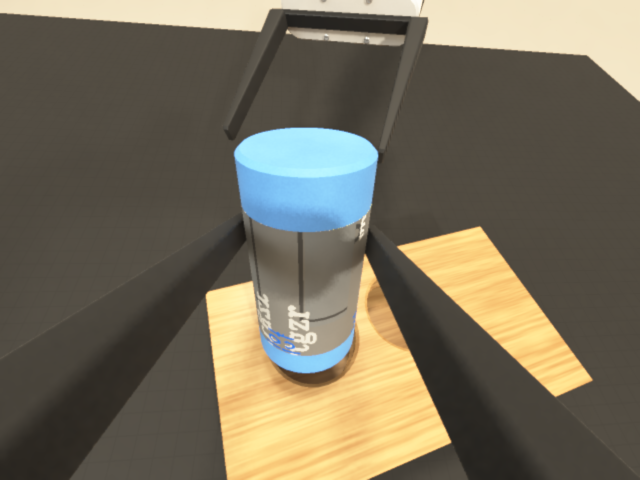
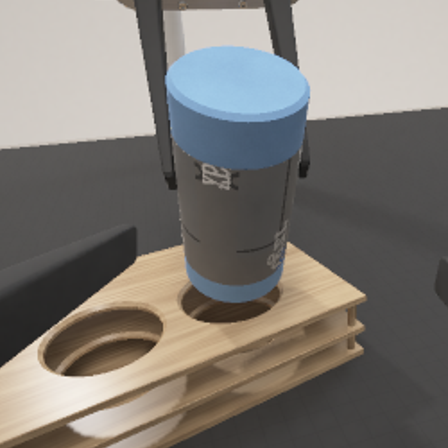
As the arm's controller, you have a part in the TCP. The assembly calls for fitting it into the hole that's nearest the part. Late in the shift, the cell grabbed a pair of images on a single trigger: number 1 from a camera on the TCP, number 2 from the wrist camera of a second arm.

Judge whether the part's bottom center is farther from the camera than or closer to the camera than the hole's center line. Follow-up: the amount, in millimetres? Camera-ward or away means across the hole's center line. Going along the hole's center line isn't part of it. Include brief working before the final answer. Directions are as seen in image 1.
Image 1: bottom at (307, 331), hole at (312, 334)
Image 2: bottom at (235, 265), hole at (230, 292)
Let g be the gap along the axis, d the offset away from image 1's camera, and s the offset to the right in image 1
s ≈ -3.9 mm
In image 1 it looks 0.8 mm out along the axis: 0.27 g + 0.96 d + 0.03 s = 0.8
In image 2 it looks 14.5 mm out along the axis: 0.85 g - 0.52 d + 0.09 s = 14.5
Solving: g = 15.4 mm, d = -3.4 mm
Answer: closer, 3.4 mm
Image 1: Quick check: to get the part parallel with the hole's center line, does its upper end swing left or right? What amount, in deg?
right, 8°
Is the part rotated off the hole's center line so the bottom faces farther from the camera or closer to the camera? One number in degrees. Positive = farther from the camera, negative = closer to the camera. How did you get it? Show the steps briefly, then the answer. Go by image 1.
If it were straight, the part would be seen about 16° from end-on
It's seen about 38° from end-on
Its upper end leans 38 - 16 = 22° farther from the camera, so its bottom points closer to the camera
Answer: -22
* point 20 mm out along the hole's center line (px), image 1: (315, 325)
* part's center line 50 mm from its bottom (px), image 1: (307, 266)
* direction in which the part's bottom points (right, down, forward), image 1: [-0.02, 0.83, 0.56]
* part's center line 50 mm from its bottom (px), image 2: (236, 198)
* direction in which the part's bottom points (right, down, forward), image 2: [-0.14, 0.64, 0.76]
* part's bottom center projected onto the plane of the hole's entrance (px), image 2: (237, 288)
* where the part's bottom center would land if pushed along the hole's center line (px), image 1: (305, 338)
